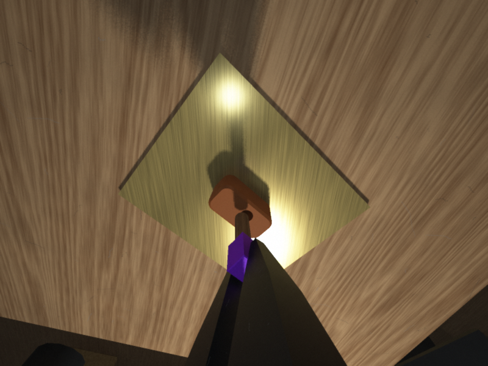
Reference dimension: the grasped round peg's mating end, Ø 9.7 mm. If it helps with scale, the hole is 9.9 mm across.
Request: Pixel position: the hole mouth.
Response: x=246, y=215
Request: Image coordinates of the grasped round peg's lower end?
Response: x=241, y=218
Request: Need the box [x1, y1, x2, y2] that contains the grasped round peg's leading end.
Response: [235, 212, 248, 224]
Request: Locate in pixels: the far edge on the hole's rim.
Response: x=245, y=221
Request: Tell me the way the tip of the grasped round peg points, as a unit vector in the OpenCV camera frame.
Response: [-0.04, -0.30, 0.95]
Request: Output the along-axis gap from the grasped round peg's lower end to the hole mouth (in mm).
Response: 7.0
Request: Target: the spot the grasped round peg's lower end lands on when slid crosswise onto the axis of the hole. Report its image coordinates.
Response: x=246, y=221
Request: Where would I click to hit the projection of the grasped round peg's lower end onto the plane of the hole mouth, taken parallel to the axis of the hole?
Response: x=242, y=213
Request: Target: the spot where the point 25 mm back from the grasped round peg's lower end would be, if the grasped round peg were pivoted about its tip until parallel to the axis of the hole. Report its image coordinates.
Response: x=239, y=242
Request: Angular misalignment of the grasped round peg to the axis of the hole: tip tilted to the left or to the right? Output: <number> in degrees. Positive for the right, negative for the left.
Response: -4
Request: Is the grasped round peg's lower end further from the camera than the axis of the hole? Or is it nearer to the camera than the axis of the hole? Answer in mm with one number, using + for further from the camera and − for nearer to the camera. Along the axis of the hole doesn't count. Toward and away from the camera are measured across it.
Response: -2.1
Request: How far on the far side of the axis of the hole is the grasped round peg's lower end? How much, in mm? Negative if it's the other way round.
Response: -2.1
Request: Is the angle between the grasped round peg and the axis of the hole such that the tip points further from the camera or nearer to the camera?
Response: further
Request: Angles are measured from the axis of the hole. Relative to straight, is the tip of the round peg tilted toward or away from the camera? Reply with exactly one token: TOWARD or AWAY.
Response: AWAY
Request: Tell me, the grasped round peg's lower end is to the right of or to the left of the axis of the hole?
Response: left
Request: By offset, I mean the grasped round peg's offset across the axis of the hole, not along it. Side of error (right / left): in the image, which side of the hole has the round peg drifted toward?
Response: Left
